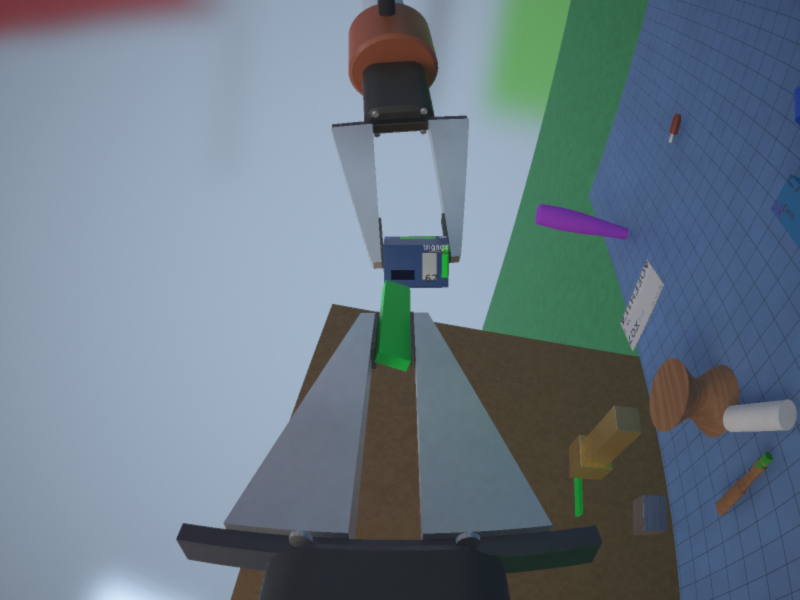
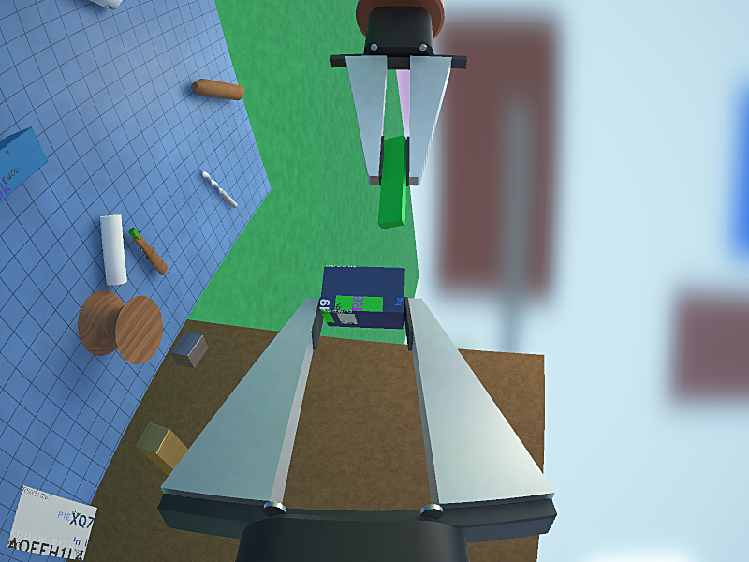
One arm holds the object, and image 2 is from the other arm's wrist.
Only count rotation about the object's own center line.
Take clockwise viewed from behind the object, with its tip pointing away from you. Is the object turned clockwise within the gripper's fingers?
Yes
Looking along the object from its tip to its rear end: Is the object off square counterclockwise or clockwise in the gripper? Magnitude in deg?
20° counterclockwise
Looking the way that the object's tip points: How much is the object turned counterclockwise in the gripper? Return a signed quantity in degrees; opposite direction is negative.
-20
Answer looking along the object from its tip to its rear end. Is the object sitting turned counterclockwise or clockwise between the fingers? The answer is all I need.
Counterclockwise
